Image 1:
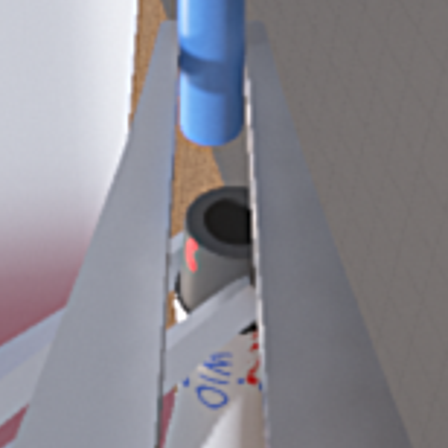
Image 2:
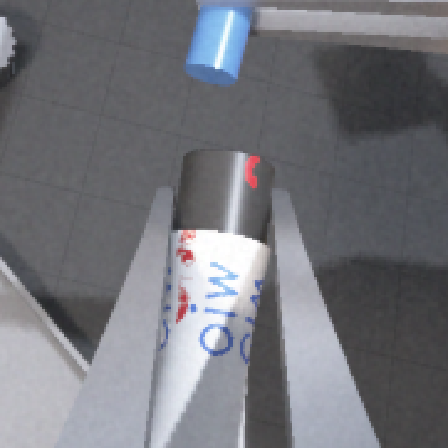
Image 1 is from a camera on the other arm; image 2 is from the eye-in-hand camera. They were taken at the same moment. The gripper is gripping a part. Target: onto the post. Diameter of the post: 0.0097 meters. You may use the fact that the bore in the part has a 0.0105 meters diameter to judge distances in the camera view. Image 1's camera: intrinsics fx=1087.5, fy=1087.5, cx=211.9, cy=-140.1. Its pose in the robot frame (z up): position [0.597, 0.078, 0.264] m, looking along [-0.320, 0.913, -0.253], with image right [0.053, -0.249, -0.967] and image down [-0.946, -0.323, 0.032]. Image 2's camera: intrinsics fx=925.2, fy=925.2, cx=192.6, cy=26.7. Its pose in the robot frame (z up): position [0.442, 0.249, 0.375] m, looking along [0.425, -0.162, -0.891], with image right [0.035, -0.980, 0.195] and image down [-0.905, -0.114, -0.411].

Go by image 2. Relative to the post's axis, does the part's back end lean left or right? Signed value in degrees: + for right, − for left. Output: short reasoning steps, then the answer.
Leading end at (228, 163)
30 mm back along its center line: (205, 338)
If it were straight, that would be at (186, 335)
The difference has a component of 19.6 px right
At about 6.08 px/mm, that's 19.6 / 6.08 = 3.2 mm
Its back end leans asin(3.2 / 30) = 6° that way, so its leading end points left
=> +6
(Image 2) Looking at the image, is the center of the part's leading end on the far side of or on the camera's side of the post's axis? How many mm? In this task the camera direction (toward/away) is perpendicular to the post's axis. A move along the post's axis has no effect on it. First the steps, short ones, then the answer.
Image 2: leading end at (228, 163), post at (209, 74)
Image 1: leading end at (236, 220), post at (212, 122)
Let g be the gap along the axis, d the offset away from image 2's camera, and s the offset to the right in image 2
s ≈ 7.2 mm
In image 2 it looks 14.3 mm out along the axis: 0.95 g + 0.31 d - 0.01 s = 14.3
In image 1 it looks 3.8 mm across the axis (right is positive): 0.99 d + 0.1 s = 3.8
Solving: g = 14.1 mm, d = 3.1 mm
=> far side, 3.1 mm
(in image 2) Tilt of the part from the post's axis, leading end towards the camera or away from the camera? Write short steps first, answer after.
If it were straight, the part would be seen about 77° from end-on
It's seen about 73° from end-on
Its back end leans 77 - 73 = 4° towards the camera, so its leading end points away from the camera
=> away
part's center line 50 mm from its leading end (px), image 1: (216, 439)
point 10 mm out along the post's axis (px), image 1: (212, 168)
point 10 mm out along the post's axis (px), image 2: (196, 126)
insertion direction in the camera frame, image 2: [0.25, -0.90, 0.35]
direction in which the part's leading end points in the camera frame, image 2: [0.14, -0.90, 0.42]
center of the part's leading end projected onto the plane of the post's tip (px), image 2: (247, 89)
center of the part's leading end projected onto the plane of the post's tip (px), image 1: (237, 156)
